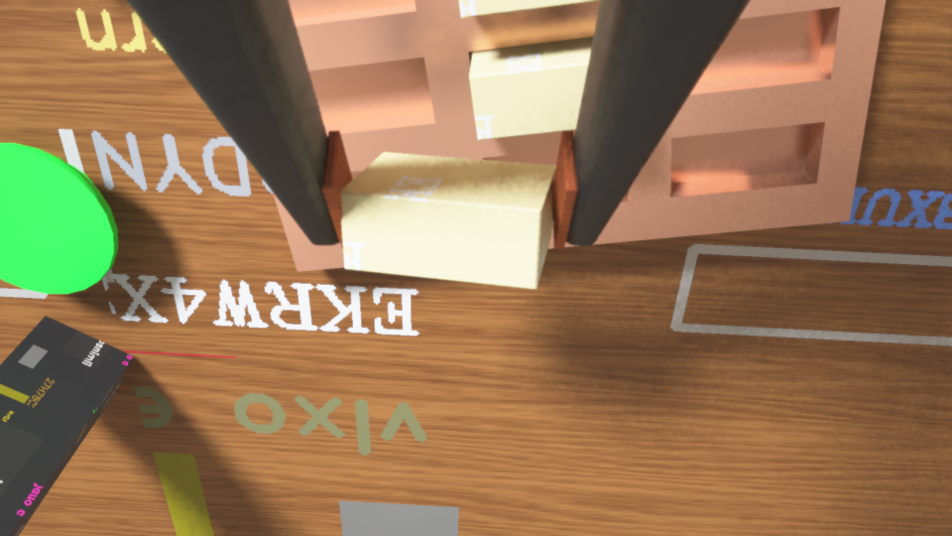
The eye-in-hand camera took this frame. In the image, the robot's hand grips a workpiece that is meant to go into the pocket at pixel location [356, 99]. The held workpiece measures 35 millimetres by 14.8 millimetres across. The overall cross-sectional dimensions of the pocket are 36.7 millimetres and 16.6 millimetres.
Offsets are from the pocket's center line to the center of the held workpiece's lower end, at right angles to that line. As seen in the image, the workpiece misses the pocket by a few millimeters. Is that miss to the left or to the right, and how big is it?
To the right, 29.6 mm
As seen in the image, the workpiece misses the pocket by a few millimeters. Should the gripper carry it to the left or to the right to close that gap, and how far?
To the left, 29.6 mm
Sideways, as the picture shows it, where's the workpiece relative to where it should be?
Too far right
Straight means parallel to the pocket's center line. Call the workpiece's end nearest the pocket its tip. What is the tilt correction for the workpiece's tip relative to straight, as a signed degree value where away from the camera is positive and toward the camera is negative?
-3°
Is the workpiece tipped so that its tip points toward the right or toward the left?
Its tip points toward the right.
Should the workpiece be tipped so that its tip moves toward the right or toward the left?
Its tip should move toward the left.
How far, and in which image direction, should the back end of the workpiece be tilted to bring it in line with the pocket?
11° to the right
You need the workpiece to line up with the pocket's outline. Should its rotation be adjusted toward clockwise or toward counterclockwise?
It should be adjusted toward counterclockwise.
